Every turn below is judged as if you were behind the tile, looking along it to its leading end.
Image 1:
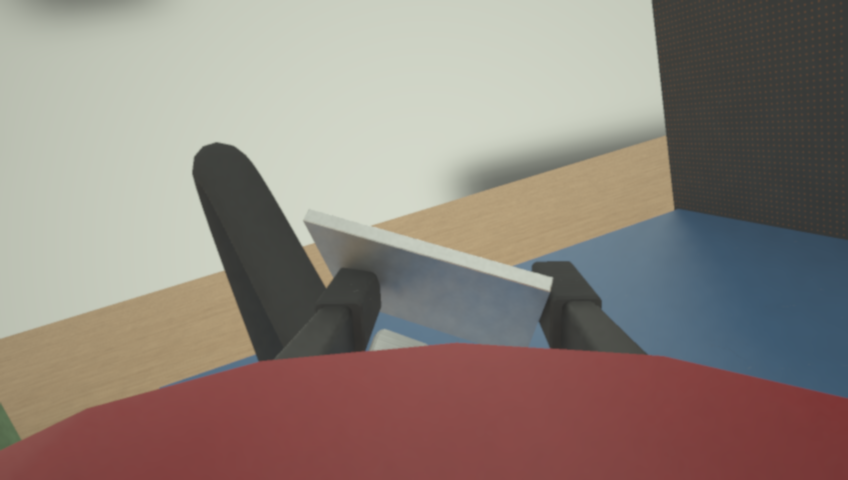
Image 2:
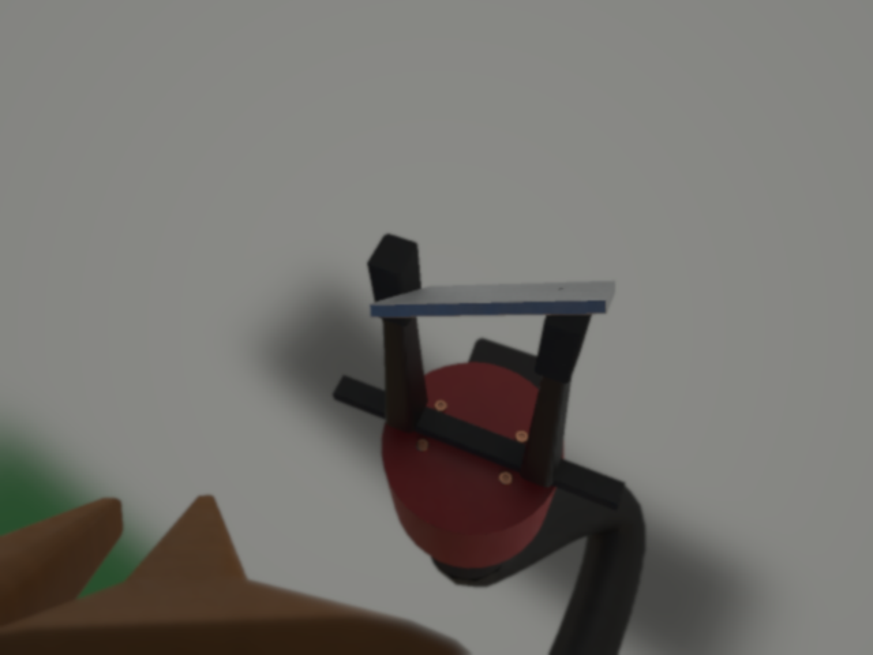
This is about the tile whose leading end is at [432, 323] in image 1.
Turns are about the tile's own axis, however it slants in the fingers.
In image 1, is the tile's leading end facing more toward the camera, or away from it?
away

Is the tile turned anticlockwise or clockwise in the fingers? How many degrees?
19.5° clockwise
